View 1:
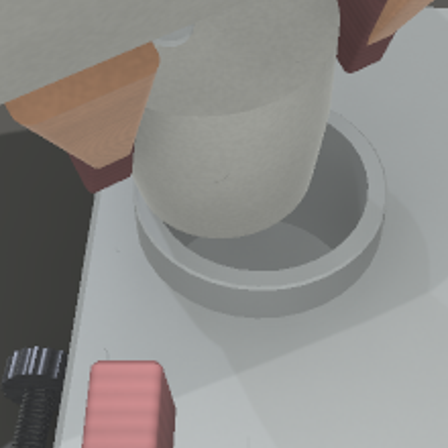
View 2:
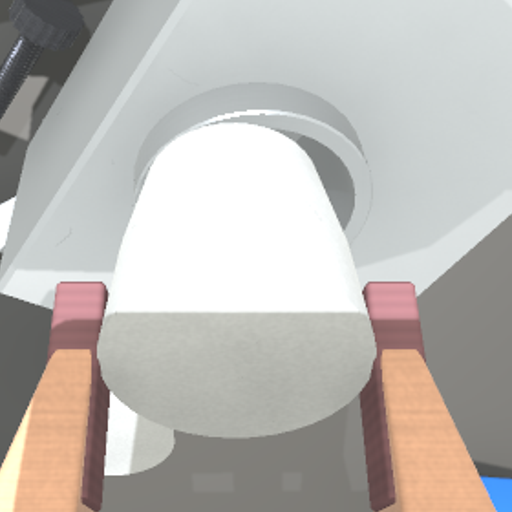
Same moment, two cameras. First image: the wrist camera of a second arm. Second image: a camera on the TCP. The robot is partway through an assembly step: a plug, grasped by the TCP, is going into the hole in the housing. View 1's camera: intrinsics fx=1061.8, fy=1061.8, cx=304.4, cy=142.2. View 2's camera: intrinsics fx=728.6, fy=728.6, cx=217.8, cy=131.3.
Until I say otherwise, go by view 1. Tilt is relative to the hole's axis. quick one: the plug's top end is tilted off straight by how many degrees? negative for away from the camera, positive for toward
+1.7°
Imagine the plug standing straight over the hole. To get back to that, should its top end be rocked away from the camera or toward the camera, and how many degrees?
Away from the camera, 1.7 degrees.
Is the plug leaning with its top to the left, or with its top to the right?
Top to the left
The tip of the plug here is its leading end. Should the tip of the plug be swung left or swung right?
It should be swung left.
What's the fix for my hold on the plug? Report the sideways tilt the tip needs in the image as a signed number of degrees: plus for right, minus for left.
-3.1°
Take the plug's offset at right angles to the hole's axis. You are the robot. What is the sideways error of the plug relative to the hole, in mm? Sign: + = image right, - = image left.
-5.7 mm
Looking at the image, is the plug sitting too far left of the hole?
Yes
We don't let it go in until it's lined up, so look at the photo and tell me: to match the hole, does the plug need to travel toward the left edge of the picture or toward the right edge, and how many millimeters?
Toward the right edge, 5.7 mm
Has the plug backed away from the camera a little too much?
Yes
